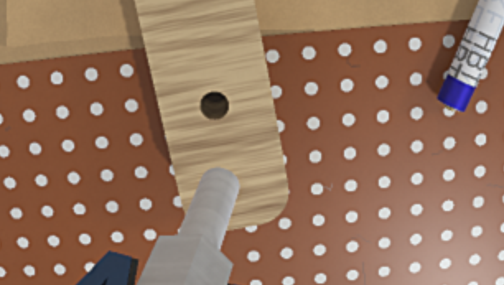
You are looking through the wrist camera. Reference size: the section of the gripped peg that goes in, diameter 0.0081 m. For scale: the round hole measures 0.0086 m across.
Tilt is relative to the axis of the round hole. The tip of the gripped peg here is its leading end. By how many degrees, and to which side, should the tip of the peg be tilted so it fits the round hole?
10° to the left
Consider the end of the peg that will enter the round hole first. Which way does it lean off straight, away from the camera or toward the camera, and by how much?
Toward the camera, 10°
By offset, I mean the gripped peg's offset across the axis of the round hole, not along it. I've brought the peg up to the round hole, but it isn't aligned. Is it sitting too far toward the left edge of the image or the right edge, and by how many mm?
The right edge, 2.0 mm
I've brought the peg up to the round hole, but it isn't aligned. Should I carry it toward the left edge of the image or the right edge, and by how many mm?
The left edge, 2.0 mm
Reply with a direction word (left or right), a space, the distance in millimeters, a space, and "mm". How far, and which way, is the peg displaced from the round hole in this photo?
right 2.0 mm
